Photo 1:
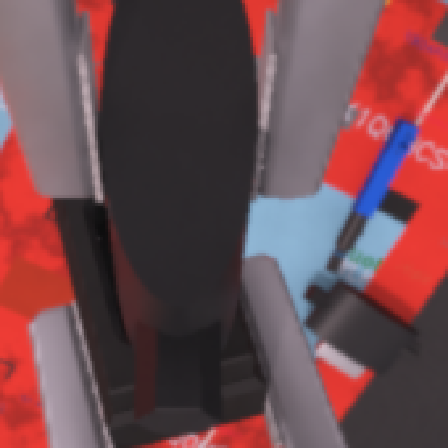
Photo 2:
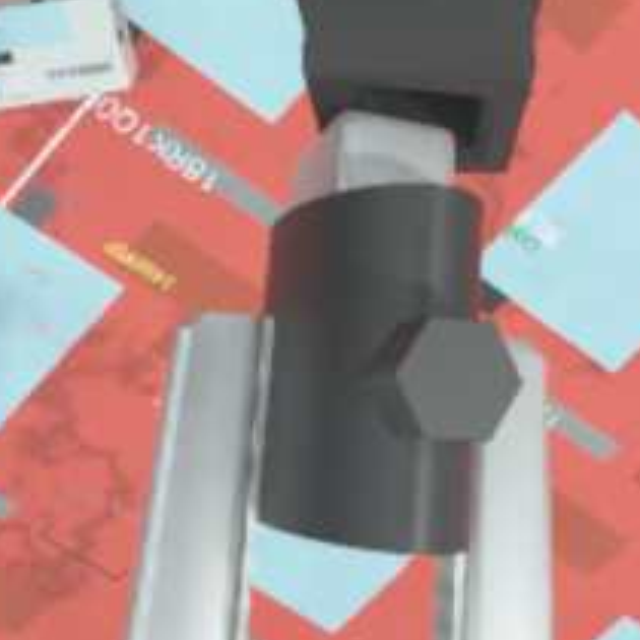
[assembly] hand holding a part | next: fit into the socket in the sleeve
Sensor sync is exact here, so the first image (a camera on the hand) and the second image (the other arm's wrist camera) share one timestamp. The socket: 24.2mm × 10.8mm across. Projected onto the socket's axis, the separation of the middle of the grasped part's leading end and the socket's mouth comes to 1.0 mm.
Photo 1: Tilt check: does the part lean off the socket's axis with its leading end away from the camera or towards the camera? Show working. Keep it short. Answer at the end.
If it were straight, the part would be seen about 24° from end-on
It's seen about 27° from end-on
Its tail end leans 27 - 24 = 3° away from the camera, so its leading end points towards the camera
=> towards
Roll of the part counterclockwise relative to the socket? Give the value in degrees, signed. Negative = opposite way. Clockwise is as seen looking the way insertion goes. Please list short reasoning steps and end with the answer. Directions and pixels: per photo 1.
Across its leading end, its midline runs from (138, 240) to (218, 240)
Matched to the socket, that would run from (139, 249) to (216, 231)
So it's rolled about 15° clockwise
=> -15
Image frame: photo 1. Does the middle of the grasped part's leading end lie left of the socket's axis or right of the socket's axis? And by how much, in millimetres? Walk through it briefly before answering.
Leading end at (178, 240), socket at (148, 257)
Gap along the axis ≈ 1.0 mm
Pushed straight in, it lands at (178, 243)
Its miss has a component of 31.5 px right
Scale that way ≈ 8.16 px/mm
Offset = 31.5 / 8.16 = 3.9 mm
=> right, 3.9 mm
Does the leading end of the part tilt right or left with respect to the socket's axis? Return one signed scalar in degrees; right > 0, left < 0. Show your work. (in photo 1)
Leading end at (178, 240)
30 mm back along its center line: (179, 98)
If it were straight, that would be at (166, 115)
The difference has a component of 15.0 px right
At about 10.33 px/mm, that's 15.0 / 10.33 = 1.5 mm
Its tail end leans asin(1.5 / 30) = 3° that way, so its leading end points left
=> -3
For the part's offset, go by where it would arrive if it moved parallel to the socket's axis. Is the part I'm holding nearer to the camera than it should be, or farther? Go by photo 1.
It's farther than it should be.
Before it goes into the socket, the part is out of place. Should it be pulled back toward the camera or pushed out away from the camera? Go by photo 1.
Pulled back
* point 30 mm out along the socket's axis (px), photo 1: (128, 136)
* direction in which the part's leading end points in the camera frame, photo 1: [0.04, 0.46, 0.89]
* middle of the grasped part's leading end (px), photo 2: (372, 145)
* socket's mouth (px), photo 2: (418, 132)
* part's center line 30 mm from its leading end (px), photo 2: (346, 514)
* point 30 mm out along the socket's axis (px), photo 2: (418, 503)
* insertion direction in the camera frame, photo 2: [0.01, -0.94, 0.35]
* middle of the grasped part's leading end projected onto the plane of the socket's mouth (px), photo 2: (372, 134)
